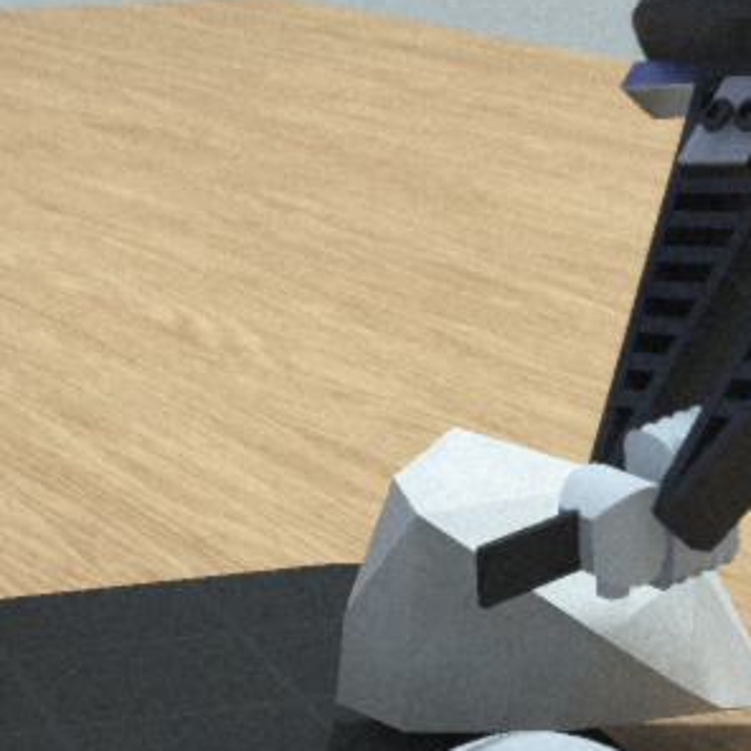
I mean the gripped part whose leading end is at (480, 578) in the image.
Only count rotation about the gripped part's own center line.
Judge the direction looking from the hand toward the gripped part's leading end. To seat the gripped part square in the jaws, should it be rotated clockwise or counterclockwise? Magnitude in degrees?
clockwise, 12 degrees
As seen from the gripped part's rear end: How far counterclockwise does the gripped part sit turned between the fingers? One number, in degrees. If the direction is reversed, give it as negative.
12
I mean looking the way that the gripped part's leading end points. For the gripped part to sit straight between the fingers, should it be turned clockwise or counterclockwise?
clockwise
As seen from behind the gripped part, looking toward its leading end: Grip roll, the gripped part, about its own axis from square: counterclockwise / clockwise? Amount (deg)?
counterclockwise, 12 degrees
